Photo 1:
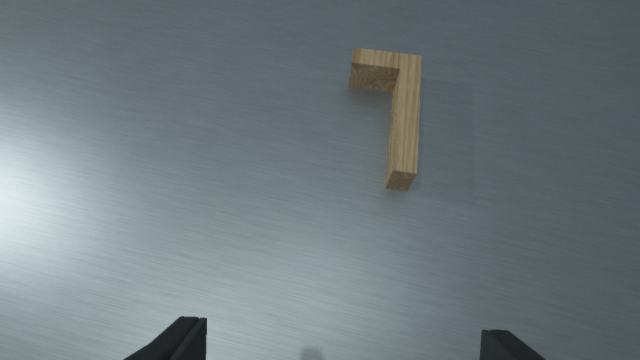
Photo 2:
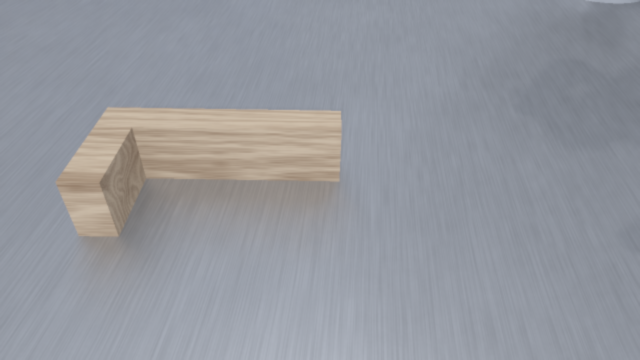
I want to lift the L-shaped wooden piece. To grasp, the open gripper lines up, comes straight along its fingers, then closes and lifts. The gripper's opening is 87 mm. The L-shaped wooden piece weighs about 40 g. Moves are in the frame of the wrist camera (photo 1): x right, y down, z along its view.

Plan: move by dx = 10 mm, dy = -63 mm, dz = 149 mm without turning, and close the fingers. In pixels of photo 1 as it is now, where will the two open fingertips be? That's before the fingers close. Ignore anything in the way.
[282, 164] and [405, 170]

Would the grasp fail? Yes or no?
Yes
